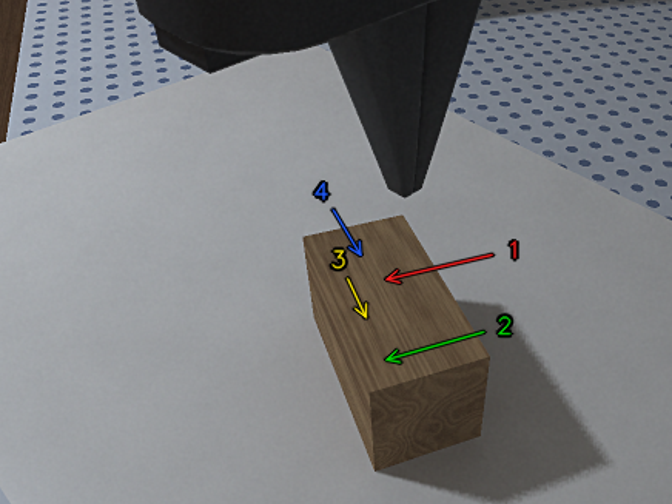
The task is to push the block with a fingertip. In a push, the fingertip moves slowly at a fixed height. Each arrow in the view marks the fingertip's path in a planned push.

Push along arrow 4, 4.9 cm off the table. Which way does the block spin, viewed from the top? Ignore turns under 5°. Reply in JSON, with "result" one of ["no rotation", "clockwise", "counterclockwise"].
{"result": "no rotation"}

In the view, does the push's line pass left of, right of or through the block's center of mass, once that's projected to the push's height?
Through it

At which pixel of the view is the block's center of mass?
[389, 334]

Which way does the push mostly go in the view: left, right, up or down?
down
